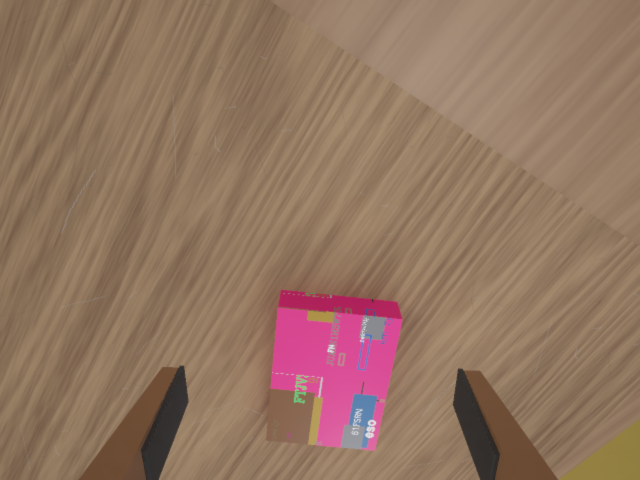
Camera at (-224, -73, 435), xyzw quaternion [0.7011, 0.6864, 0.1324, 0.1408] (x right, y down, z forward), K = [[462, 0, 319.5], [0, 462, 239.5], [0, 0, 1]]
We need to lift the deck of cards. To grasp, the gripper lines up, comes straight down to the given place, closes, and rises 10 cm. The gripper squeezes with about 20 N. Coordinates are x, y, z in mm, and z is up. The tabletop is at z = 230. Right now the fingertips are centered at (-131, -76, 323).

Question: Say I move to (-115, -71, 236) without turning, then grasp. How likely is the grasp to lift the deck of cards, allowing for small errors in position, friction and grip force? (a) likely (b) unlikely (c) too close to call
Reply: c
